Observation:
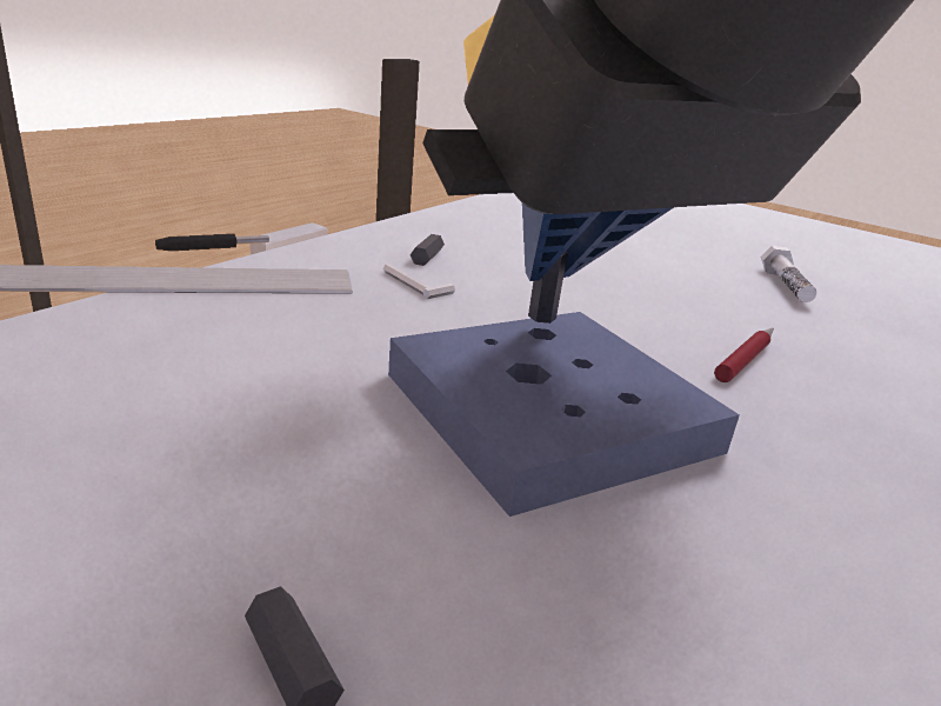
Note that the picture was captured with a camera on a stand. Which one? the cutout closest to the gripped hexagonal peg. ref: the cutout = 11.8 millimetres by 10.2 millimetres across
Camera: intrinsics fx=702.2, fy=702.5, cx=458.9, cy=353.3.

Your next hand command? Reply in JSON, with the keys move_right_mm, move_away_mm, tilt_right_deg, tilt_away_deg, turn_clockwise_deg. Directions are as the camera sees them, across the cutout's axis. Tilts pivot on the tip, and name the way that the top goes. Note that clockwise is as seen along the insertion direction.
{"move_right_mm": 1.1, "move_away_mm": -1.3, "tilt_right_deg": 0, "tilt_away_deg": 1, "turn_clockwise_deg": 0}
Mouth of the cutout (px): (542, 334)
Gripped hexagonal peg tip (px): (542, 317)
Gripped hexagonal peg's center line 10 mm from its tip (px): (545, 293)
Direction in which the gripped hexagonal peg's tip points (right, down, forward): [-0.09, 0.88, 0.46]
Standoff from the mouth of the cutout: 6.4 mm
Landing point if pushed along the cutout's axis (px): (539, 332)
